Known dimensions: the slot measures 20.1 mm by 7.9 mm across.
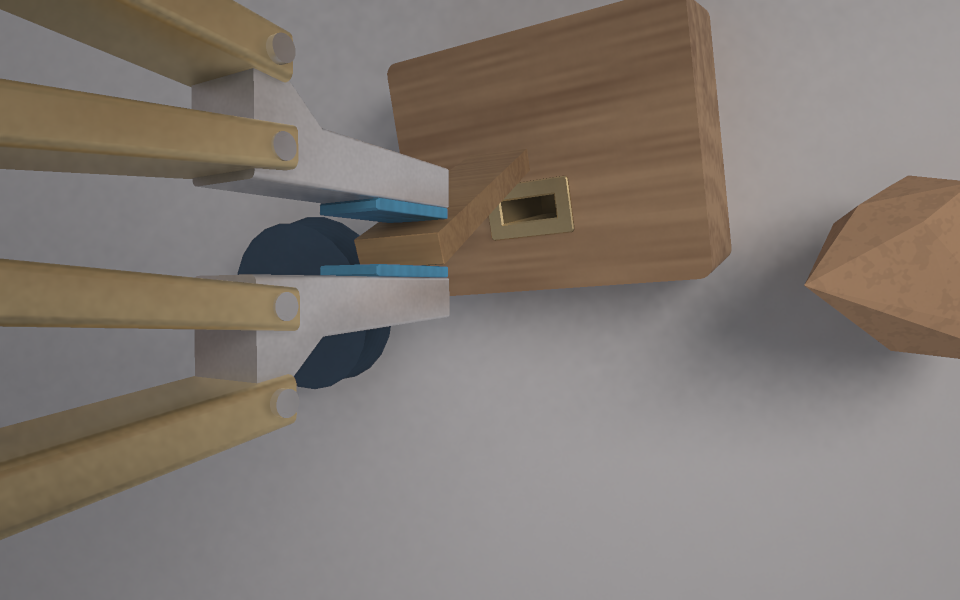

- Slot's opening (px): (527, 209)
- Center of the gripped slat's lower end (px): (499, 162)
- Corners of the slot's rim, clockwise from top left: (499, 201), (553, 194), (556, 217), (503, 224)
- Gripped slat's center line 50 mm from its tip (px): (453, 203)
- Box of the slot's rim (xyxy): [499, 194, 556, 224]
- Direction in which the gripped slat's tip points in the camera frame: [0.26, -0.39, 0.88]
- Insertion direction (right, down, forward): [0.47, -0.21, 0.86]
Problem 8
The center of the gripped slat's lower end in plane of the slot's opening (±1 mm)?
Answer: No
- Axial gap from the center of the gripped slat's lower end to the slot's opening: 14 mm
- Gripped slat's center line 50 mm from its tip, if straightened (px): (413, 169)
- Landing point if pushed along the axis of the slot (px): (518, 161)
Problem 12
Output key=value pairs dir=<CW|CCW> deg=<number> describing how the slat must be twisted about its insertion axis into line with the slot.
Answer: dir=CCW deg=3
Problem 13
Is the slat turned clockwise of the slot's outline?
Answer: Yes.
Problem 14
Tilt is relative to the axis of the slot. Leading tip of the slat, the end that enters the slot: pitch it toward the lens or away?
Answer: Toward the lens
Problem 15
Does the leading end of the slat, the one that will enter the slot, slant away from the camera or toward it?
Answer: away
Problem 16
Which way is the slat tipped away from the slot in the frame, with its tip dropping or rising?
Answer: rising
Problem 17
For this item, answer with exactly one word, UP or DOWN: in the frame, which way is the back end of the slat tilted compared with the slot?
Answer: DOWN
